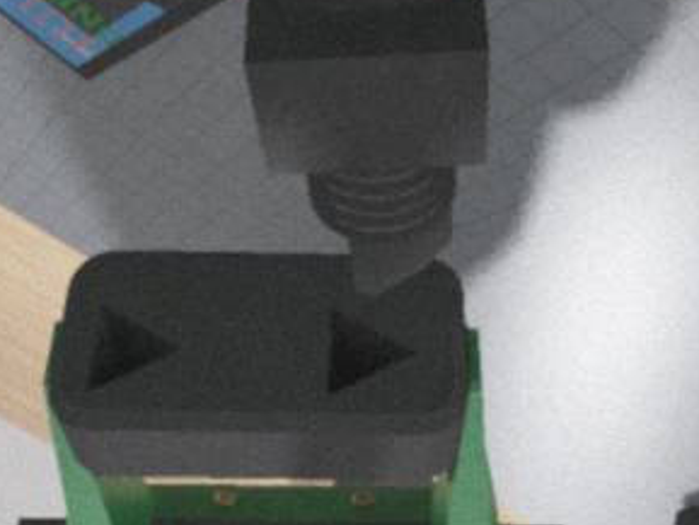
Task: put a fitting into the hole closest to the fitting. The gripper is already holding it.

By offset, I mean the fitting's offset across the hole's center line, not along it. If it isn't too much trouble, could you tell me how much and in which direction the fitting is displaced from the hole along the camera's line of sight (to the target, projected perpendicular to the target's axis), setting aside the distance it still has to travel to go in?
2.7 mm toward the camera
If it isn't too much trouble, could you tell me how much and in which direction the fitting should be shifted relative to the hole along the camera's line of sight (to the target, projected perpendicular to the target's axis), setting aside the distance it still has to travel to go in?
2.7 mm away from the camera
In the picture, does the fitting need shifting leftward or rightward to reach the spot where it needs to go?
It needs shifting leftward.
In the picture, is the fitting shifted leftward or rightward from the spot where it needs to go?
It's shifted rightward.
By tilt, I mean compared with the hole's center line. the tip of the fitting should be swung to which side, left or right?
left
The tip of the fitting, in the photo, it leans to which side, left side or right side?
right
